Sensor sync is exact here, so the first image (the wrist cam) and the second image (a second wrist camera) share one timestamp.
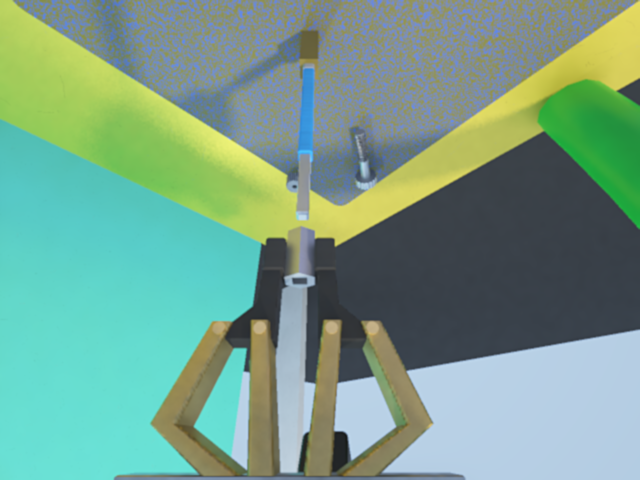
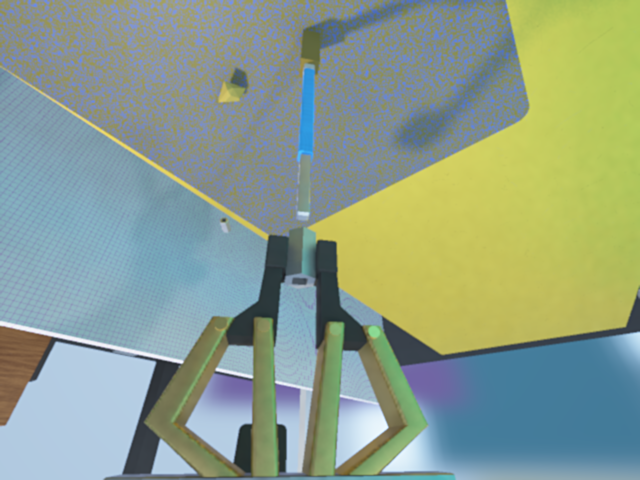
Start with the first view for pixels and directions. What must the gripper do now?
It's lined up and straight, so slide it straight on.

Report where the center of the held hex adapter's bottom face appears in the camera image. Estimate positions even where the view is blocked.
[301, 234]

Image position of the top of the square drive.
[302, 217]

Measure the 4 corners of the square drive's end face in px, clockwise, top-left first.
[297, 214], [307, 214], [307, 220], [297, 220]

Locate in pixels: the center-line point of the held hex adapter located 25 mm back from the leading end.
[299, 280]

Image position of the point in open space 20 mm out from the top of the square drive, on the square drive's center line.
[301, 250]

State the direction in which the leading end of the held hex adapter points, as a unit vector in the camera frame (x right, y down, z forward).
[0.00, -0.82, 0.58]

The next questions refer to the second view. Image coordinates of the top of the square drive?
[302, 217]

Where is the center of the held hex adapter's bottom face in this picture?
[301, 235]

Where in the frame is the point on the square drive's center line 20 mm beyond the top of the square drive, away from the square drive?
[301, 250]

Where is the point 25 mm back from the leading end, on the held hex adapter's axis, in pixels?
[299, 280]

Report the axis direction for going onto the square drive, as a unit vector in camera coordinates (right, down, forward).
[0.00, -0.82, 0.58]

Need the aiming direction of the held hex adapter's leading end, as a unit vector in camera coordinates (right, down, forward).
[0.00, -0.82, 0.58]

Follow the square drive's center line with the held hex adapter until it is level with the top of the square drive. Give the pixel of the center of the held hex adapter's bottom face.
[302, 217]

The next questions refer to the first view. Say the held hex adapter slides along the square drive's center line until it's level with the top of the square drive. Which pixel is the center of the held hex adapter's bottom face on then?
[302, 217]
